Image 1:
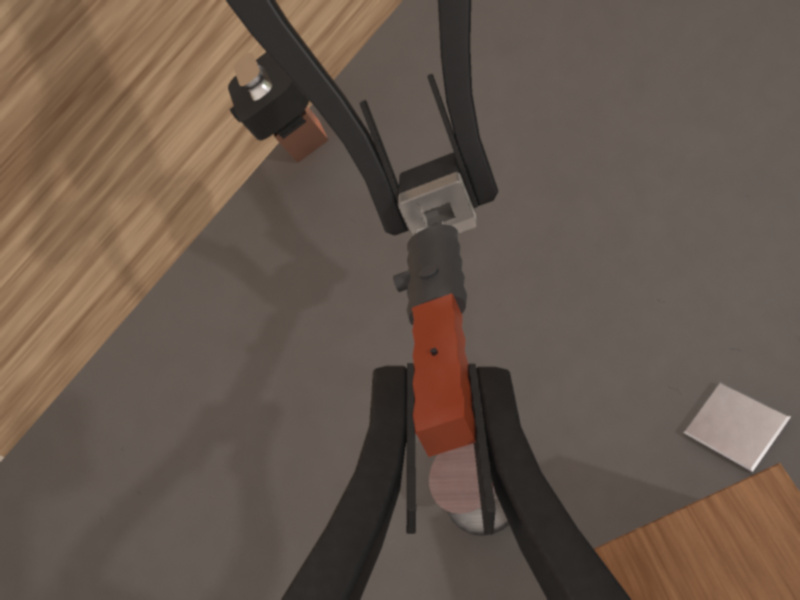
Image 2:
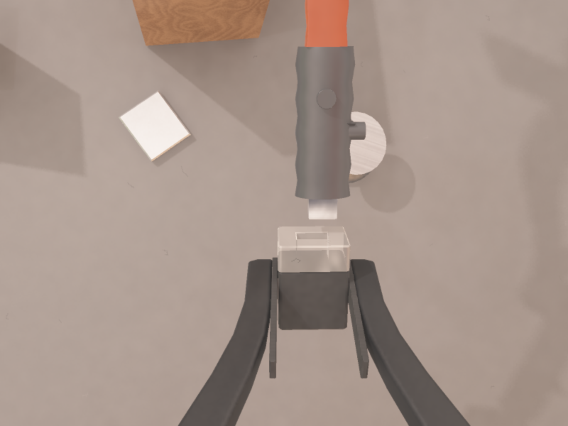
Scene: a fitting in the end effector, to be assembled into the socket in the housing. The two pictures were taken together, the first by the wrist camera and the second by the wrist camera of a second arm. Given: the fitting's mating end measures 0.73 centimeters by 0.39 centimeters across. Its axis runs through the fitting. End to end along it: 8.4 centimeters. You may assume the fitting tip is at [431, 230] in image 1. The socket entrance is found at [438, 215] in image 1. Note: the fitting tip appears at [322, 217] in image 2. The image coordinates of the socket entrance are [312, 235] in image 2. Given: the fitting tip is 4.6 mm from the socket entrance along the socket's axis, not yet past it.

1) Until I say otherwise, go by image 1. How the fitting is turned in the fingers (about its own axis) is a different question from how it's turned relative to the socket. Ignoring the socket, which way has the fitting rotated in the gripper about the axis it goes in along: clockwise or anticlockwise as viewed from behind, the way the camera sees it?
anticlockwise
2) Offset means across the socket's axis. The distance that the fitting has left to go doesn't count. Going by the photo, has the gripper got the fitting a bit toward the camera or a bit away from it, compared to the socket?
A bit away from the camera, 2.2 mm.
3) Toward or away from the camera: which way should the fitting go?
Toward the camera
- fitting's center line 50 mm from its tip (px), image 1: [438, 330]
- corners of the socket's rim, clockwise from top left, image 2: [296, 232], [327, 232], [329, 238], [296, 239]
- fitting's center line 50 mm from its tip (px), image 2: [326, 12]
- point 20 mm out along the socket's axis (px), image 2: [313, 160]
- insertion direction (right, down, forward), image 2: [0.00, 0.95, 0.32]
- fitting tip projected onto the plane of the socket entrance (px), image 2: [321, 233]
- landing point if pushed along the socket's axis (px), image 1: [431, 223]
